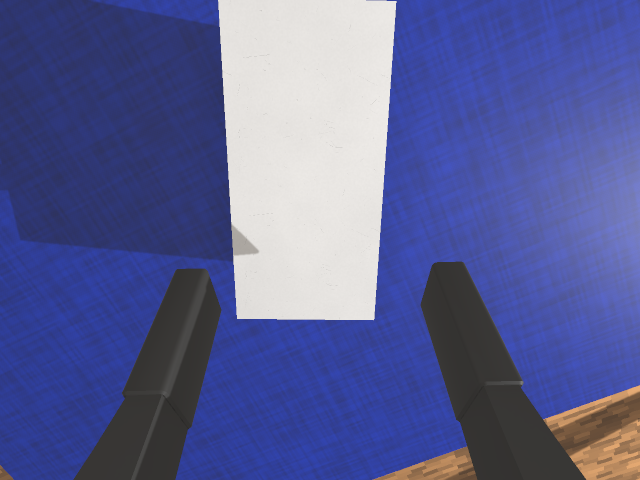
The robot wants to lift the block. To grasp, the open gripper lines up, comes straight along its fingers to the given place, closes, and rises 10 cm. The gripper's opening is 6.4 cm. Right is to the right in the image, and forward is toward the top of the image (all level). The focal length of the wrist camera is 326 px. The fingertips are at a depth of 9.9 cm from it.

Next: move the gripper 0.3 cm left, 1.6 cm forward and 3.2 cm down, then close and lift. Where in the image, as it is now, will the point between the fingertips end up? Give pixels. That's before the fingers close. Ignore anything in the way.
(311, 215)

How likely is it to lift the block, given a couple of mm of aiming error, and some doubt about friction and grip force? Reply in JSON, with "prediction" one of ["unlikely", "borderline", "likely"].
{"prediction": "borderline"}

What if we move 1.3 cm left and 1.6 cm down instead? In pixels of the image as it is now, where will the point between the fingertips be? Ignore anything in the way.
(282, 269)

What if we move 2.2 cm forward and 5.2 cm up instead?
(324, 300)

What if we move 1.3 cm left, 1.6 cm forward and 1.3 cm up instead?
(270, 251)

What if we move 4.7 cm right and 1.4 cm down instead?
(455, 270)
